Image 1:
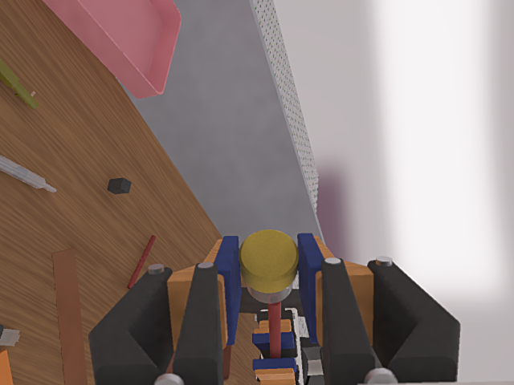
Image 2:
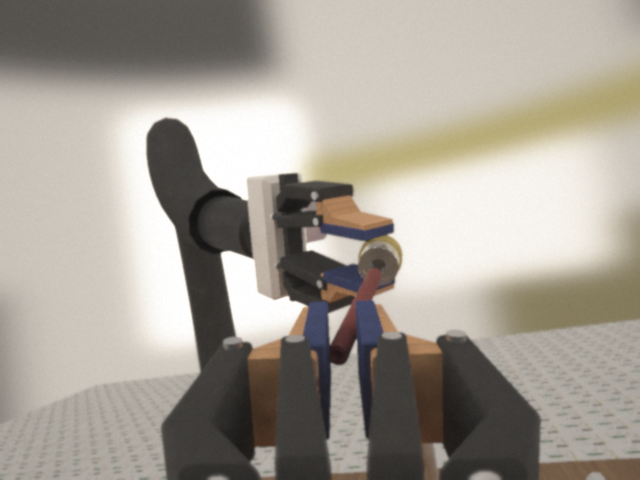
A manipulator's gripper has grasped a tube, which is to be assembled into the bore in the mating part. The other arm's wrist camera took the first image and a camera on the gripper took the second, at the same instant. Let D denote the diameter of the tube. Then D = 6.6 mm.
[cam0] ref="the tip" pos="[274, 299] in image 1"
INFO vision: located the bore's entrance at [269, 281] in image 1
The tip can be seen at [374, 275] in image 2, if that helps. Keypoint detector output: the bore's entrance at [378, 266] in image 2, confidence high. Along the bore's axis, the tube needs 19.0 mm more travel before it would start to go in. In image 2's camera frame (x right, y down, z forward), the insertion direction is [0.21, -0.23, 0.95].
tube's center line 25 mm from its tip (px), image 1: [274, 321]
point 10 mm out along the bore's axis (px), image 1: [270, 291]
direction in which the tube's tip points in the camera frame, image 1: [-0.05, -0.71, -0.71]
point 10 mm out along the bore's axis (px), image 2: [376, 272]
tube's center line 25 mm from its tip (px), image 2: [365, 294]
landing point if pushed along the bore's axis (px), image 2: [377, 263]
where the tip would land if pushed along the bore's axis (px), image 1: [273, 281]

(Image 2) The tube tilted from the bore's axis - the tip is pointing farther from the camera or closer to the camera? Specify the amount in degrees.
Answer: 1° closer

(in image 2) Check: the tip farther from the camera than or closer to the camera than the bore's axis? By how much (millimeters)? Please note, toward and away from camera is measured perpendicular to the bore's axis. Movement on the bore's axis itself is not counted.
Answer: 2 mm closer

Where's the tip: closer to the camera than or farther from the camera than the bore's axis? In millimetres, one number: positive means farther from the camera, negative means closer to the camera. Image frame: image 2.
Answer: -2

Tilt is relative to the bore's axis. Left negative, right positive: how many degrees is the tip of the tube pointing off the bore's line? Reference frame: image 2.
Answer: 3°

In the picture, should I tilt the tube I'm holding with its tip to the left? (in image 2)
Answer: Yes

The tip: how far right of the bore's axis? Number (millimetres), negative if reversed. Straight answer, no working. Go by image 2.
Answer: -1
